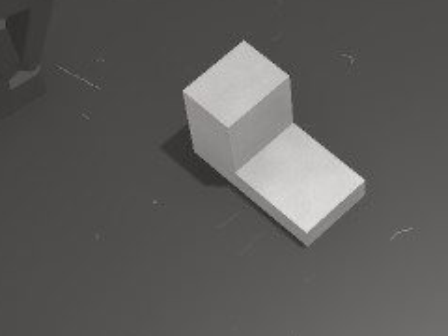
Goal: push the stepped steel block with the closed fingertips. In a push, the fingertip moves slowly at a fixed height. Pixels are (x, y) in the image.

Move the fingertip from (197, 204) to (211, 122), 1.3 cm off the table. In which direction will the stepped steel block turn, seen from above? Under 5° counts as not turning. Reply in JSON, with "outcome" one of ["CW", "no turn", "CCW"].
{"outcome": "CW"}
